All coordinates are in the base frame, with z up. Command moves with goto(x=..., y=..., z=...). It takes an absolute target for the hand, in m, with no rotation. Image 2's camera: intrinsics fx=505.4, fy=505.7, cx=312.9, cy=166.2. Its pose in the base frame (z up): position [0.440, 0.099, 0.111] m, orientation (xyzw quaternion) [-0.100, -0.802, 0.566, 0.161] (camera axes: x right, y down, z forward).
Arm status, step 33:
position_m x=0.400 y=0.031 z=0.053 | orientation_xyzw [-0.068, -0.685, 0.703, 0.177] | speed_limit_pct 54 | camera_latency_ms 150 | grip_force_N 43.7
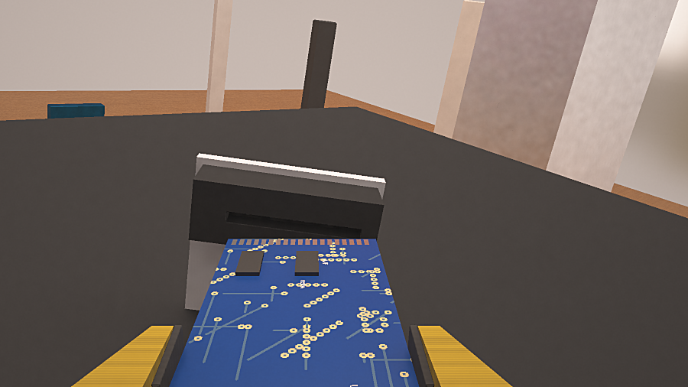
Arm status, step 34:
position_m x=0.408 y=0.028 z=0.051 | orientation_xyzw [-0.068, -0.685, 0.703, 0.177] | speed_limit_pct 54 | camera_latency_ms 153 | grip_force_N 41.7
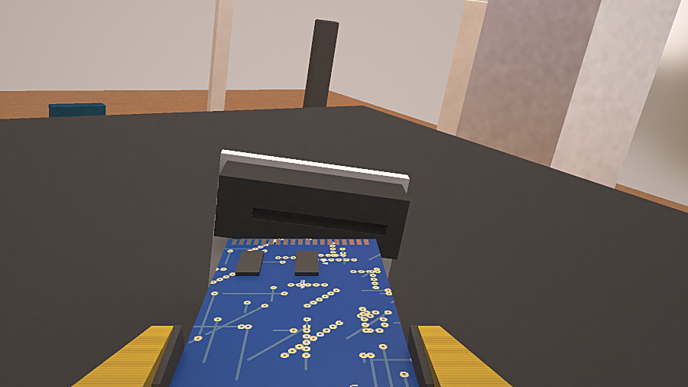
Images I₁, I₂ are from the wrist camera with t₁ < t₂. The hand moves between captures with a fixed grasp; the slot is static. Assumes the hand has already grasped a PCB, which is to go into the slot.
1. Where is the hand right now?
x=0.408 y=0.028 z=0.051
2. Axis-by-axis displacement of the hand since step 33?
x=0.008 y=-0.003 z=-0.002
